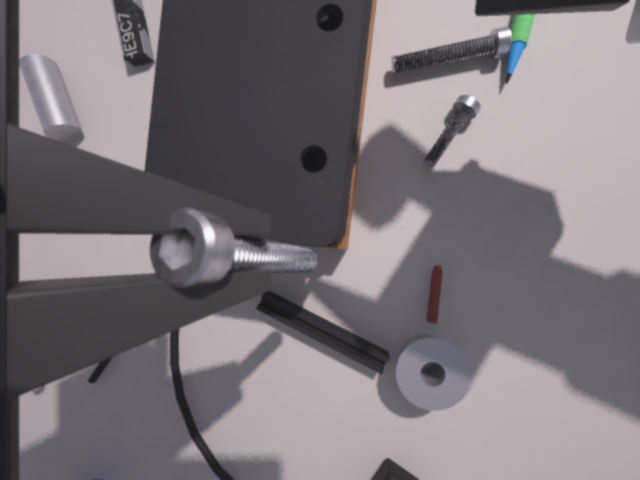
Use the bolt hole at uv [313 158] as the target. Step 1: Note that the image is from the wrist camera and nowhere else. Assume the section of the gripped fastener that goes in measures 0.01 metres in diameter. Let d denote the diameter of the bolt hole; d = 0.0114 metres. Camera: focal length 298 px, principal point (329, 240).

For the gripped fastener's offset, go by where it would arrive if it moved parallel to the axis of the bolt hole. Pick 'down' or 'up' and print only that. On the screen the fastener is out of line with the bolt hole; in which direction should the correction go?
up

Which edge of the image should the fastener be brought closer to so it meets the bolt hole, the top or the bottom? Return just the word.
top

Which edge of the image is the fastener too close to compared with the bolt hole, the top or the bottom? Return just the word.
bottom

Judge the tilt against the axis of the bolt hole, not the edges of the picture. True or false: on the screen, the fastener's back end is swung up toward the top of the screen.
True

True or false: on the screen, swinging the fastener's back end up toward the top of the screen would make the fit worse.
True

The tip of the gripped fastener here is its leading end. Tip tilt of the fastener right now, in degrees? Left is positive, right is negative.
-11.2°

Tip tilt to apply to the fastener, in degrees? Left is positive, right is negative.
+11.2°

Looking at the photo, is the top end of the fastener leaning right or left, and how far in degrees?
Left, 11.2°

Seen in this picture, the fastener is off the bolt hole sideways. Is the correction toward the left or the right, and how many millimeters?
Toward the right, 2 mm
